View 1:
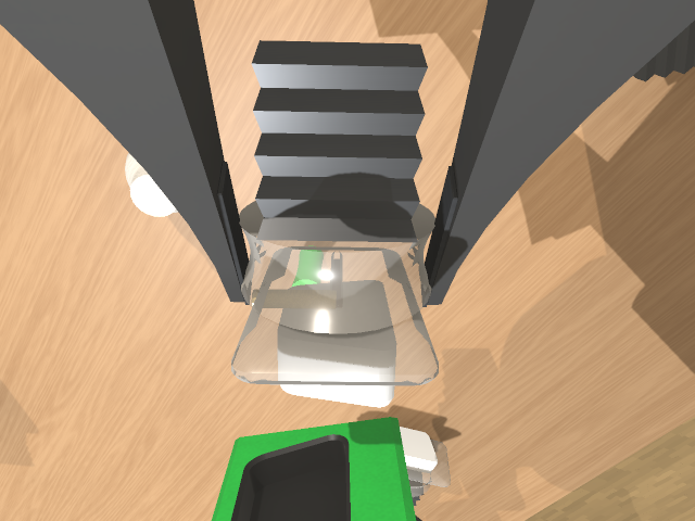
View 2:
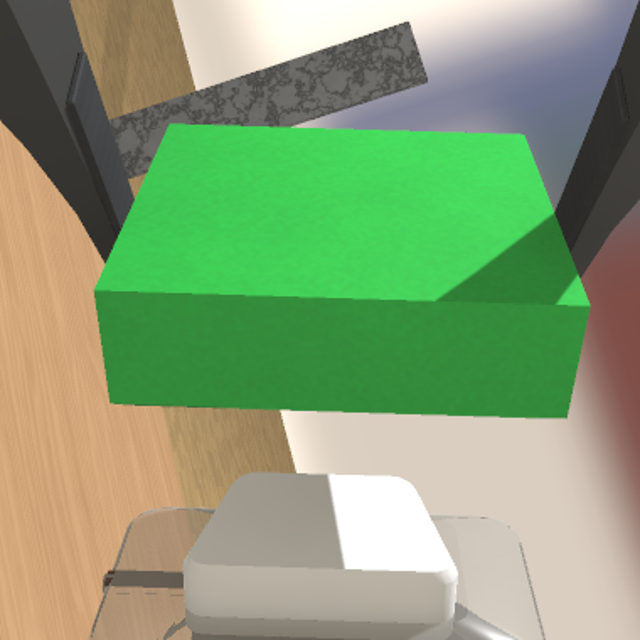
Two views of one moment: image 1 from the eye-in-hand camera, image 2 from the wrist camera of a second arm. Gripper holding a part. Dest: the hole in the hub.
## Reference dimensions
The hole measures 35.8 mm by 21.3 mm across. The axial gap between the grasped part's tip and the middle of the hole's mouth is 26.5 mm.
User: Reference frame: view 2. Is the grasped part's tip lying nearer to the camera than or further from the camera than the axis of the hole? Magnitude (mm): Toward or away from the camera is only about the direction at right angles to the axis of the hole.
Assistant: Nearer, 13 mm
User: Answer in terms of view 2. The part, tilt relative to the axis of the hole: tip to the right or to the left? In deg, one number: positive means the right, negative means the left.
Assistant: 0
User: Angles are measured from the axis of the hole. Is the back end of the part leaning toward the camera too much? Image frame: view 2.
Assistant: Yes
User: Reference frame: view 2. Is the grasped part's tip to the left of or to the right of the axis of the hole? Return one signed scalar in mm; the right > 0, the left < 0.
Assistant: -2
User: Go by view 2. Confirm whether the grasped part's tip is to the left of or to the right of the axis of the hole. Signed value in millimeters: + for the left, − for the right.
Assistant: 2
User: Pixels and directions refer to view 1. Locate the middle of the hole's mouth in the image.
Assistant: (292, 494)
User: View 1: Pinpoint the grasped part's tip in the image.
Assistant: (335, 361)
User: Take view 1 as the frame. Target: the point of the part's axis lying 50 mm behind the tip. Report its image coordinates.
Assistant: (339, 84)
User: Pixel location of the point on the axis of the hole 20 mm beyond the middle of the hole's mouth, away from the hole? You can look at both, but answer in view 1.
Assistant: (274, 406)
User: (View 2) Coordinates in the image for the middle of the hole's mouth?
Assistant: (346, 296)
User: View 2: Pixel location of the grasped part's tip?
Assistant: (322, 517)
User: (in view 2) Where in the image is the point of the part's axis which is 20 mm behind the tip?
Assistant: (319, 634)
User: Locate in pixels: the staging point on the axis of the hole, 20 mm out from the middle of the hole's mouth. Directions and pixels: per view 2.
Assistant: (342, 414)
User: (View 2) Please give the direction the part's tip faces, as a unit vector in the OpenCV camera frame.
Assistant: [0.02, -0.93, -0.37]
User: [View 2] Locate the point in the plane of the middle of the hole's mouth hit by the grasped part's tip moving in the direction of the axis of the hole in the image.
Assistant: (325, 358)
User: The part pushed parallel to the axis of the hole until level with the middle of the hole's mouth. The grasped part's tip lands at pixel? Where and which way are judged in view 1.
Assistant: (355, 478)
